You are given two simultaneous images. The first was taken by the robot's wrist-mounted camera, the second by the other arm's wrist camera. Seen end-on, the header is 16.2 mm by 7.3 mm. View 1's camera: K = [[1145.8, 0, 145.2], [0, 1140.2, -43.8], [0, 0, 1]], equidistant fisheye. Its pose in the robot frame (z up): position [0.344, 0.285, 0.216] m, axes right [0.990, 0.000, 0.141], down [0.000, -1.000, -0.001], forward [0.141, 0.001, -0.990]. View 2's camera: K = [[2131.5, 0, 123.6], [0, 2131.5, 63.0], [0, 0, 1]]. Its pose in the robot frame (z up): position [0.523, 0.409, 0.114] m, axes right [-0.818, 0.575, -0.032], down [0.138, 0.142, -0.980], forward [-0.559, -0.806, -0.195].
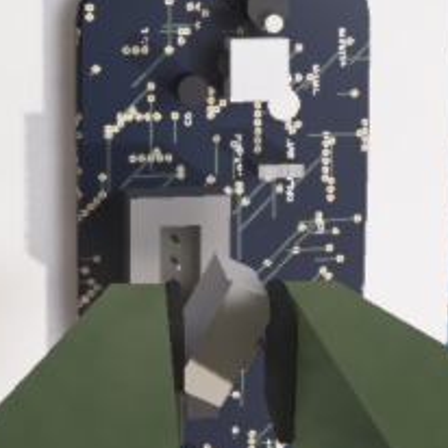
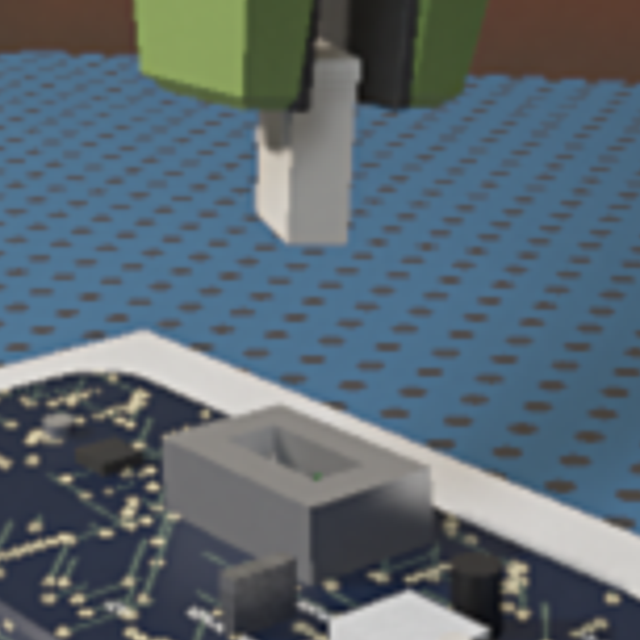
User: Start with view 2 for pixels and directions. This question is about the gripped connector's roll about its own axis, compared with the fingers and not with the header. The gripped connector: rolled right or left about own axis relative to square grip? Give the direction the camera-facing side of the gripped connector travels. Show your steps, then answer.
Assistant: Across its leading end, its midline runs from (270, 228) to (330, 228)
Square in the fingers, that would run from (277, 231) to (323, 225)
So it's rolled about 27° left
So: Left
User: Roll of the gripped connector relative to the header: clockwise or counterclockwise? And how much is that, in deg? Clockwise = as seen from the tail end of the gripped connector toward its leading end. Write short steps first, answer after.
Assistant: Across its leading end, its midline runs from (270, 228) to (330, 228)
Matched to the header, that would run from (277, 231) to (323, 225)
So it's rolled about 27° clockwise
So: Clockwise, 27 deg
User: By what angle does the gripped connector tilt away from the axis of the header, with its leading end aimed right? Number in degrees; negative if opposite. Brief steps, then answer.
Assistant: Leading end at (300, 228)
10 mm back along its center line: (304, 140)
If it were straight, that would be at (299, 140)
The difference has a component of 5.8 px right
At about 9.13 px/mm, that's 5.8 / 9.13 = 0.6 mm
Its tail end leans asin(0.6 / 10) = 3° that way, so its leading end points left
So: -3
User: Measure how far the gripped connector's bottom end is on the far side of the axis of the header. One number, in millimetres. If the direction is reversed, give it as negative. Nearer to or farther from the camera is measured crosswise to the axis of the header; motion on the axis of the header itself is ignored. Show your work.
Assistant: View 2: leading end at (300, 228), header at (294, 451)
View 1: leading end at (210, 303), header at (180, 269)
Let g be the gap along the axis, d the offset away from view 2's camera, and s the offset to the right in view 2
s ≈ 1.1 mm
In view 2 it looks 24.3 mm out along the axis: 0.93 g + 0.37 d = 24.3
In view 1 it looks 1.1 mm across the axis (right is positive): -0.94 d - 0.33 s = 1.1
Solving: g = 26.7 mm, d = -1.6 mm
So: -1.6
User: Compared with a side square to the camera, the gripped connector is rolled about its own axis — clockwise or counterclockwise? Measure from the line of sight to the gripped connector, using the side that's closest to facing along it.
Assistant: Counterclockwise
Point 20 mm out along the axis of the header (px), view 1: (201, 302)
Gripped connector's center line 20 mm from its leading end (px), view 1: (226, 345)
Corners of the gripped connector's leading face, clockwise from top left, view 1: (214, 250), (253, 268), (206, 354), (167, 336)
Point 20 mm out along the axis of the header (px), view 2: (291, 283)
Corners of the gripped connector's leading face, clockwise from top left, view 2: (256, 213), (314, 213), (347, 245), (285, 245)
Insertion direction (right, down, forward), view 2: [0.03, 0.98, 0.20]
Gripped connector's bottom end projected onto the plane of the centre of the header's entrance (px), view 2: (304, 456)
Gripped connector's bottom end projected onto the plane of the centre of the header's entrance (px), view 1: (180, 259)
